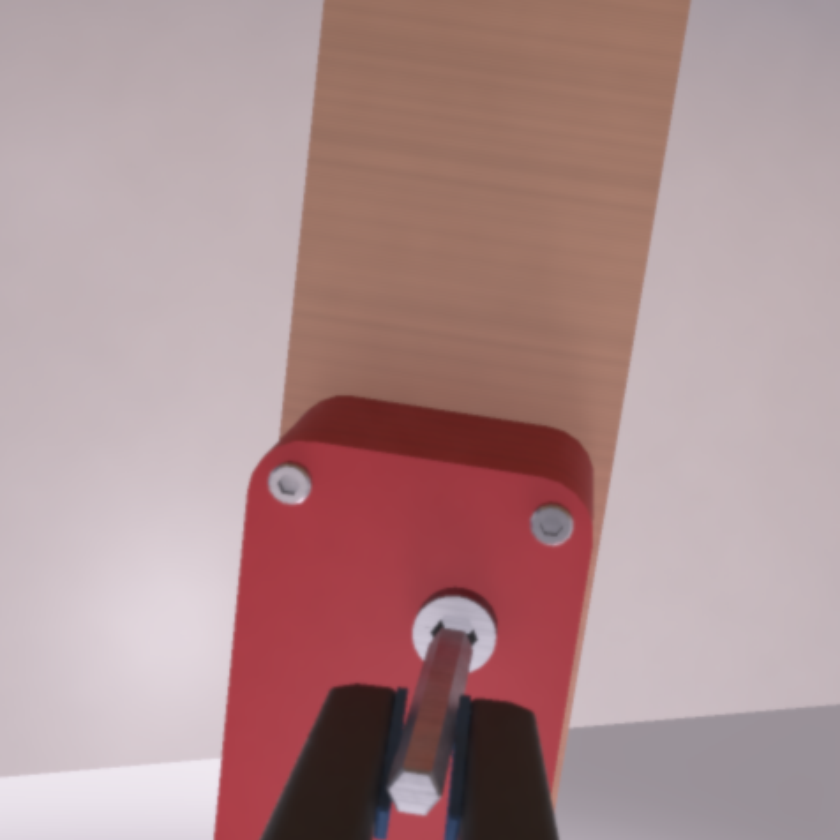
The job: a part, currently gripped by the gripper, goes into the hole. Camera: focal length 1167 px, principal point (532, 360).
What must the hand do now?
It's lined up and straight, so guide it straight in.
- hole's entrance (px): (454, 635)
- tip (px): (451, 645)
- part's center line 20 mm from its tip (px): (429, 731)
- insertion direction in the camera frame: [0.05, -0.21, 0.98]
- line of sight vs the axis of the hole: 26°
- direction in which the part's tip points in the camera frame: [0.05, -0.21, 0.98]
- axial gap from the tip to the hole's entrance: 2.7 mm
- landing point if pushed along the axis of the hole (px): (454, 636)
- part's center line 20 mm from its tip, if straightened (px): (428, 731)
